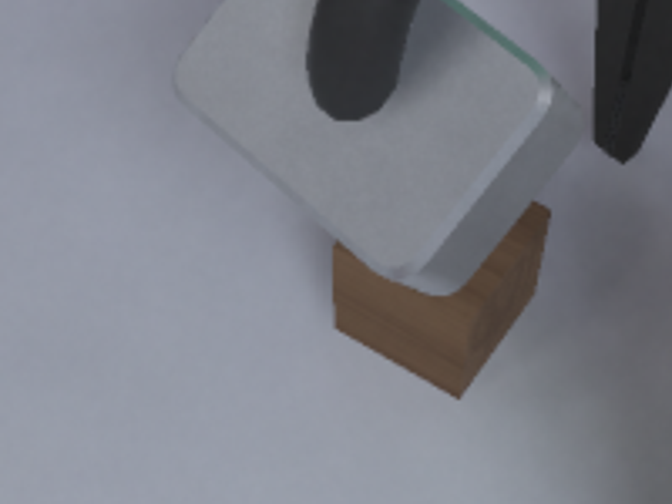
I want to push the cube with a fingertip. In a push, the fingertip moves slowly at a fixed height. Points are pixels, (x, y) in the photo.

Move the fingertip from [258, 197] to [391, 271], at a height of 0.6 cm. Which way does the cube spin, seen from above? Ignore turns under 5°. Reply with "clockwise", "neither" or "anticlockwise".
neither
